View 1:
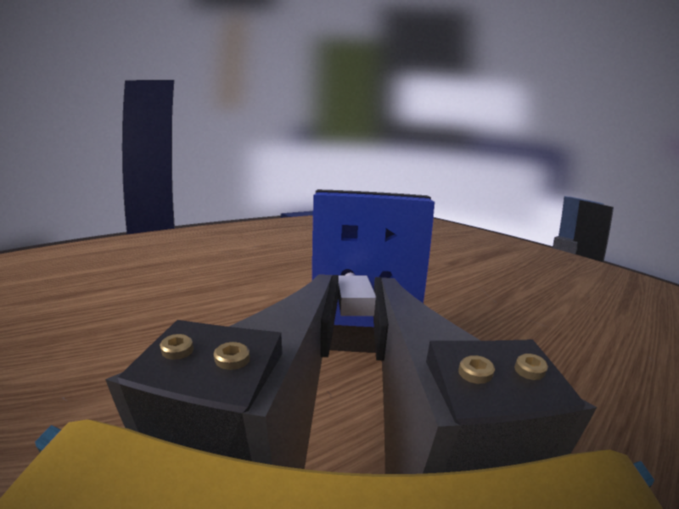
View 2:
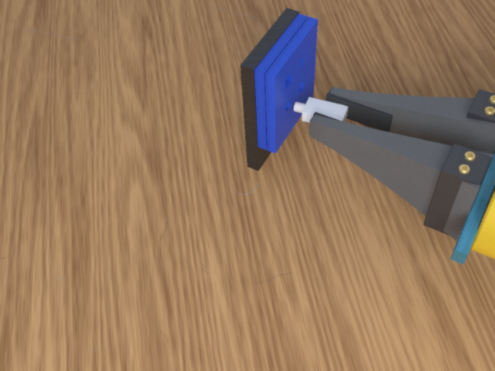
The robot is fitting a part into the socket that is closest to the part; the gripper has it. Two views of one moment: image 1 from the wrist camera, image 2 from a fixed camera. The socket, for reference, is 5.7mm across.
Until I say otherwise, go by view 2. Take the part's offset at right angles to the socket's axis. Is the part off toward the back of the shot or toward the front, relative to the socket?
Toward the back
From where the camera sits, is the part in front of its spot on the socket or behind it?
behind
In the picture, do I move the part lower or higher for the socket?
Move it lower in the picture.
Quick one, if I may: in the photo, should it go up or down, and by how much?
Down, 1 mm
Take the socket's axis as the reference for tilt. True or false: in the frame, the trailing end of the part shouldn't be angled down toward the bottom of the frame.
False
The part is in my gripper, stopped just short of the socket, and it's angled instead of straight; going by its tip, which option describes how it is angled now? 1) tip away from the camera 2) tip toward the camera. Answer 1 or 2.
2
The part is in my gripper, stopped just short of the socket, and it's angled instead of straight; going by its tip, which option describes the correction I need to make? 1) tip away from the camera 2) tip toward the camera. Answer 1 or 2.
1
